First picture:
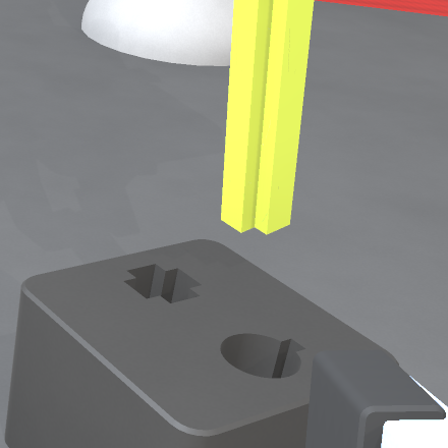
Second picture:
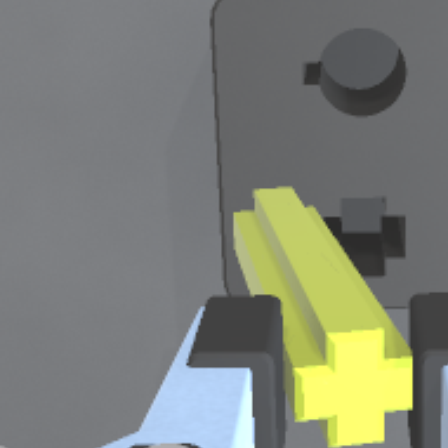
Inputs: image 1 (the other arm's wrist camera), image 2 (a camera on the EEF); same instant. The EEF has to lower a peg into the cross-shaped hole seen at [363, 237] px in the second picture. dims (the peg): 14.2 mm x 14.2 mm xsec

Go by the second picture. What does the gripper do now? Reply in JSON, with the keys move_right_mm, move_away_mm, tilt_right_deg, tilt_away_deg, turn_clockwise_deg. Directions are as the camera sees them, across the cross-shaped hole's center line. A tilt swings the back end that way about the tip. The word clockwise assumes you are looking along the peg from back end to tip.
{"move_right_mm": 16.7, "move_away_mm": 7.0, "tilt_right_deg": -11, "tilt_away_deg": 2, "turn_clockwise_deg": 0}

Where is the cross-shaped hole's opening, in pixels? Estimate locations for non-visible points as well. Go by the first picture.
[162, 283]

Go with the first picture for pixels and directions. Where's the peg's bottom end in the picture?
[255, 218]

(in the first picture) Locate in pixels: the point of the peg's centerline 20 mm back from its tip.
[262, 139]

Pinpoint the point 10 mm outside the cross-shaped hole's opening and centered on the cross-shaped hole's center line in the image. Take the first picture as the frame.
[170, 244]

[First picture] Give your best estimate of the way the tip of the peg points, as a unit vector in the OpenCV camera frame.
[0.09, 0.80, 0.59]

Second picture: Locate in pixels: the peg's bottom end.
[273, 226]

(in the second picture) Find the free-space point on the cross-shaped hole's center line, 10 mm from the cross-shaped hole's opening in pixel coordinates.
[364, 254]

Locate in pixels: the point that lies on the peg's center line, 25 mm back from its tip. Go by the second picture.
[296, 271]

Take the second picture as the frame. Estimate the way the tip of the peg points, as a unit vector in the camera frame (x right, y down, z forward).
[-0.19, -0.26, 0.95]

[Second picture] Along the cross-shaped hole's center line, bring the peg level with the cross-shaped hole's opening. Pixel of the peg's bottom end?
[278, 198]

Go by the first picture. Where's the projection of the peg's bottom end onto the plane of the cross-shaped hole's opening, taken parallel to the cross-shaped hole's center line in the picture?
[239, 286]
